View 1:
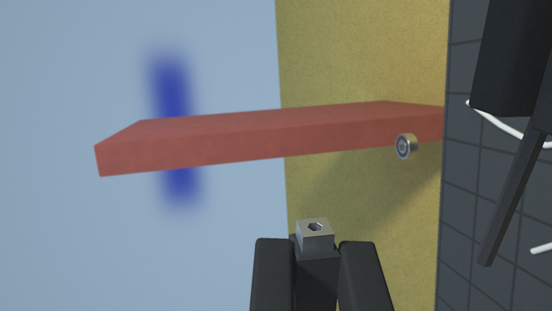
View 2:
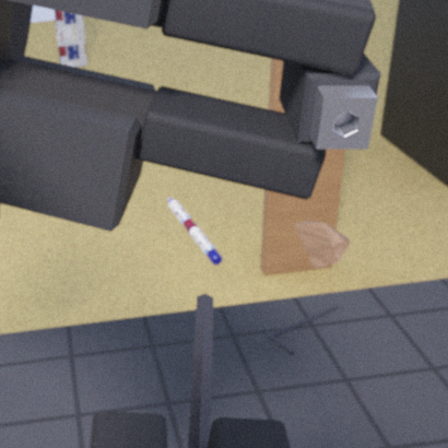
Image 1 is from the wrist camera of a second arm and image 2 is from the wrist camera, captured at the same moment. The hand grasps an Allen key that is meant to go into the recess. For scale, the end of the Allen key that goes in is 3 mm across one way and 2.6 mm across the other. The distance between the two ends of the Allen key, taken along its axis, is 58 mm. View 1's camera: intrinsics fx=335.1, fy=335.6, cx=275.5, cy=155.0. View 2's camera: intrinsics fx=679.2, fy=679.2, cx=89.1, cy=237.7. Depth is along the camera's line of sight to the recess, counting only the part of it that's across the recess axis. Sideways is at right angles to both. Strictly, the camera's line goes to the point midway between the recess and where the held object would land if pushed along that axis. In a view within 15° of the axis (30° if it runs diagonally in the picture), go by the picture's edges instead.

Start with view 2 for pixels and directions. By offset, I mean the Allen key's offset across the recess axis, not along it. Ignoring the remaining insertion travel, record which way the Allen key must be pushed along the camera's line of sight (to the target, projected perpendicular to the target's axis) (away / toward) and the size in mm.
Toward, 23.0 mm
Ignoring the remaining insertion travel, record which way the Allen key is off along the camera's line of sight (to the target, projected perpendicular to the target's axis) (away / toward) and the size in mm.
Away, 23.0 mm
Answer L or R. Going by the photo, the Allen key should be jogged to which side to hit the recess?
R
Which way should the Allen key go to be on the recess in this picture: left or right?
right
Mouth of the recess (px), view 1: x=315, y=226
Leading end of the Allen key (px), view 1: x=482, y=262
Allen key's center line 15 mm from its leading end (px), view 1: x=508, y=200
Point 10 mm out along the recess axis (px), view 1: x=317, y=188
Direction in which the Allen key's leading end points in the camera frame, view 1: [-0.02, 0.89, 0.47]
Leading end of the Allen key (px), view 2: x=205, y=300
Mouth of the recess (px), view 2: x=346, y=124
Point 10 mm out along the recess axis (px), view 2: x=365, y=156
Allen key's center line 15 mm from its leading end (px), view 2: x=202, y=364
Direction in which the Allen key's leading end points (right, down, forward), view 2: [0.17, -0.53, 0.83]
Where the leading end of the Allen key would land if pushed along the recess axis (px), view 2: x=204, y=299
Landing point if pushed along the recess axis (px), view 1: x=482, y=263
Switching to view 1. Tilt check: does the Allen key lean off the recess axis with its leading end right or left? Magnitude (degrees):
2° left
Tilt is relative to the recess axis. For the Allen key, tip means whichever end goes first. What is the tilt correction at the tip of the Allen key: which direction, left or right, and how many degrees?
Right, 2°
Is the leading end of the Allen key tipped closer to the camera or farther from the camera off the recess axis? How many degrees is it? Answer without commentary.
4° farther
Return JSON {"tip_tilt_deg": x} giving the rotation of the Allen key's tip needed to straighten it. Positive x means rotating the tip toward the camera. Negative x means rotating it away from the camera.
{"tip_tilt_deg": 4}
